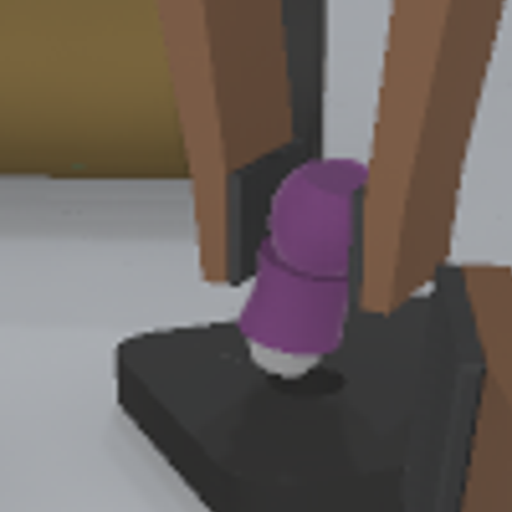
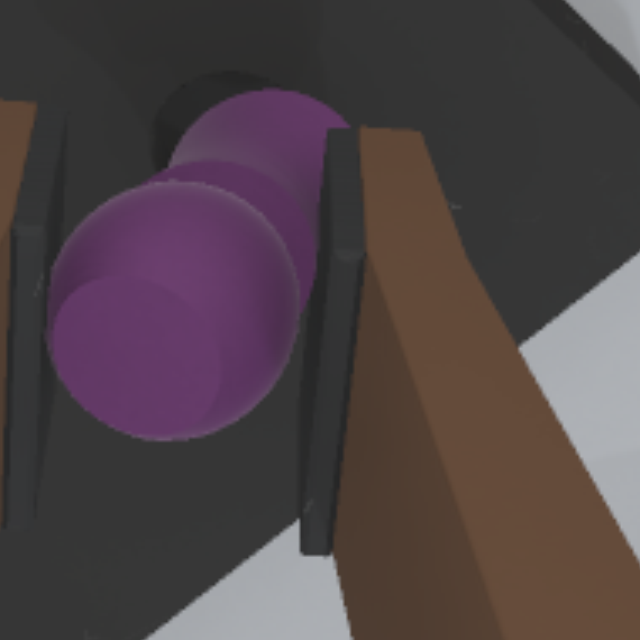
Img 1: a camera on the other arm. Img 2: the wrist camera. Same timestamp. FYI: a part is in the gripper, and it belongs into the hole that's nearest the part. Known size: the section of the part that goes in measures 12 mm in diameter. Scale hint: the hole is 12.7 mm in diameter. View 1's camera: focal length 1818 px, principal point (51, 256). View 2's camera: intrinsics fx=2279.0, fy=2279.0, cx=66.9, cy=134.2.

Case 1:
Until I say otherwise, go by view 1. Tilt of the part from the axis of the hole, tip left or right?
Left
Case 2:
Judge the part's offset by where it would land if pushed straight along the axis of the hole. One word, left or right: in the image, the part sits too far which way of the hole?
left
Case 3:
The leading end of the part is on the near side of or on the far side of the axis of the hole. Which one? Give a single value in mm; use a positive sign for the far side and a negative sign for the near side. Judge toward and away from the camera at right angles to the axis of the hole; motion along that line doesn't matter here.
1
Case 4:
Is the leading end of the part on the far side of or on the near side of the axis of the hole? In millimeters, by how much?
1 mm to the far side
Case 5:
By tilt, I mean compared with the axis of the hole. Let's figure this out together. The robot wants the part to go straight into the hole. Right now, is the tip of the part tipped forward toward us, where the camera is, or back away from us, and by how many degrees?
Back away from us, 9.3 degrees.
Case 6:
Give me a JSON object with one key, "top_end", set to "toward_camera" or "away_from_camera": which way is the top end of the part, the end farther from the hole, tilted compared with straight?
{"top_end": "toward_camera"}
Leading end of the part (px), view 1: (279, 359)
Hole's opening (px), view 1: (306, 380)
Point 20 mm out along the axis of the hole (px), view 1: (308, 264)
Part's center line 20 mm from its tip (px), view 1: (314, 254)
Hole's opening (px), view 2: (230, 145)
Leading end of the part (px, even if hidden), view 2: (287, 159)
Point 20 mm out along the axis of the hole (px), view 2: (225, 270)
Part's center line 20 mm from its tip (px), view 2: (203, 268)
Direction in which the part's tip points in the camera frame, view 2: [0.38, -0.38, 0.84]
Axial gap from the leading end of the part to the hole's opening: 3 mm
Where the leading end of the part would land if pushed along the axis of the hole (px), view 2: (287, 141)
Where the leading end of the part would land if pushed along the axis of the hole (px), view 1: (279, 377)
